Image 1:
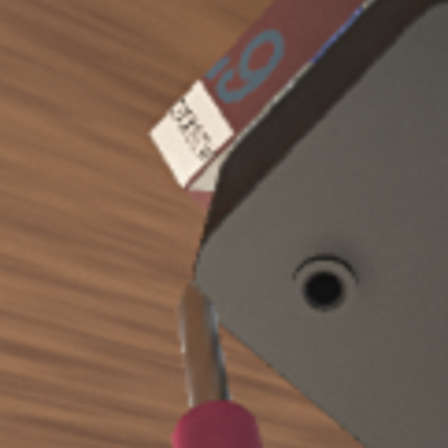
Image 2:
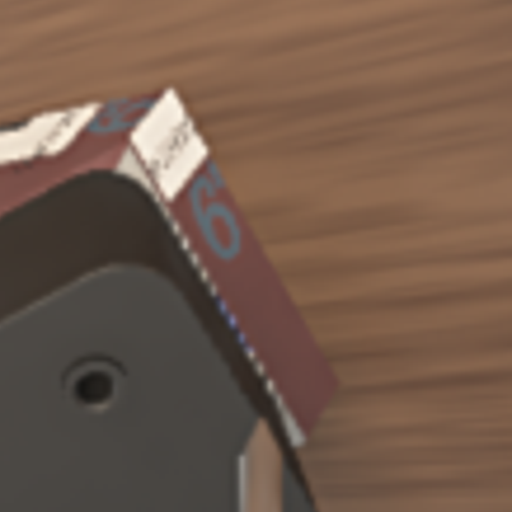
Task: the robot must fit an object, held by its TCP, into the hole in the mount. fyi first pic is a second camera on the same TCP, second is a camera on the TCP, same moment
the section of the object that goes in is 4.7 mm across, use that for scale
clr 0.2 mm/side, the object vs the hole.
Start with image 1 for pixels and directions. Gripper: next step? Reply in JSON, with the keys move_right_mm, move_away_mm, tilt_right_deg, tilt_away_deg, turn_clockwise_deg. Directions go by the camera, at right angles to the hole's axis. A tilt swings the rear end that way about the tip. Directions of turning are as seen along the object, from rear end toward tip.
{"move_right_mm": 18.1, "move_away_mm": 11.3, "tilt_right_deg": -11, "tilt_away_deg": -5, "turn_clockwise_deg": 0}
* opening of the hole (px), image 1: (324, 290)
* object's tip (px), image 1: (190, 281)
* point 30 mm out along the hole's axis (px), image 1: (318, 386)
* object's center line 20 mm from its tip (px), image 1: (205, 369)
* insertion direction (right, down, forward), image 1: [0.05, -0.20, 0.98]
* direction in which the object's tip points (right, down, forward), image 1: [-0.13, -0.32, 0.94]
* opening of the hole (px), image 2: (95, 391)
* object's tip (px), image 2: (262, 421)
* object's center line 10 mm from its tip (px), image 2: (262, 472)
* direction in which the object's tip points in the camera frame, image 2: [0.00, -0.49, 0.87]
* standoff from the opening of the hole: 30 mm
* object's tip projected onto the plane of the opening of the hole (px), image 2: (225, 316)
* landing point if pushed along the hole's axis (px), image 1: (212, 199)
